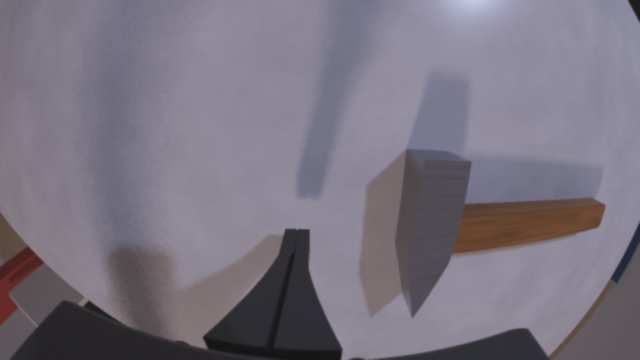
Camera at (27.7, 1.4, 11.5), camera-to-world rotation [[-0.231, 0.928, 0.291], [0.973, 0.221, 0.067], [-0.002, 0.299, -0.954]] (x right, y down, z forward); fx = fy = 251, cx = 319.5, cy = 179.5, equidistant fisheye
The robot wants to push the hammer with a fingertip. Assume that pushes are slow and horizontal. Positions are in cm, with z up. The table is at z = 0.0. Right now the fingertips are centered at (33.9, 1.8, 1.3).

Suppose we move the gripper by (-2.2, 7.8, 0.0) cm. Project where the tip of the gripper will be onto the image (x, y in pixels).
(457, 226)

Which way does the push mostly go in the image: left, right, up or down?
right

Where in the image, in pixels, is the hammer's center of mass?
(444, 226)

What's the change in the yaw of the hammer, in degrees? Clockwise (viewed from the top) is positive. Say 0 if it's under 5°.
0
